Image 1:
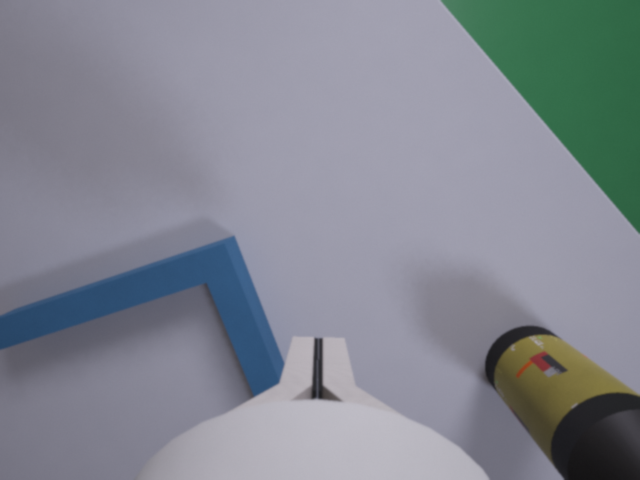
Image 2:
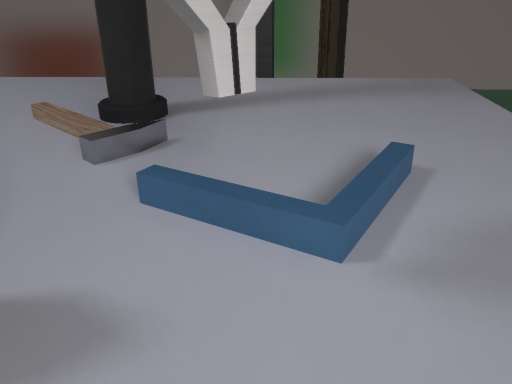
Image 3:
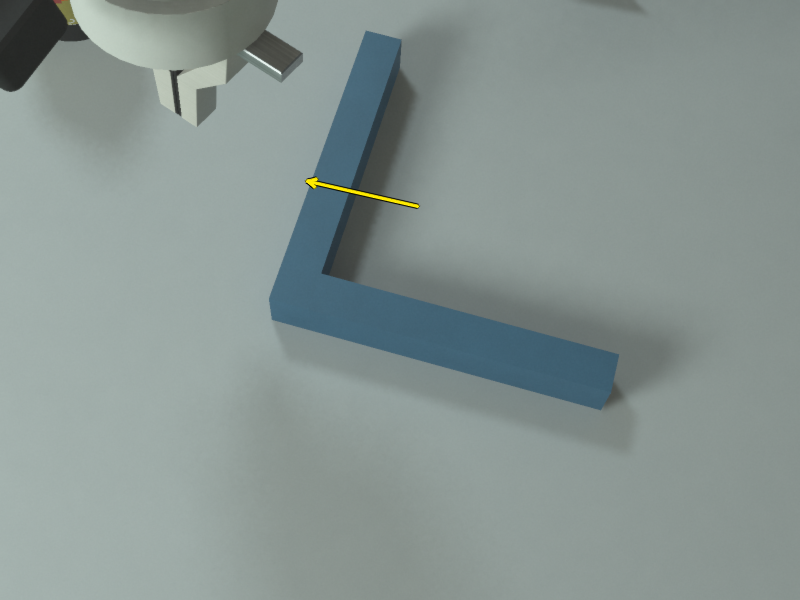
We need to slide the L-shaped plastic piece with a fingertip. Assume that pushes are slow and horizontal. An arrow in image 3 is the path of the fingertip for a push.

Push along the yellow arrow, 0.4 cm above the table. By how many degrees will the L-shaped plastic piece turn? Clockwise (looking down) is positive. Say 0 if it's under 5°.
-13

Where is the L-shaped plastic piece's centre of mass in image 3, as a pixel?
(395, 251)
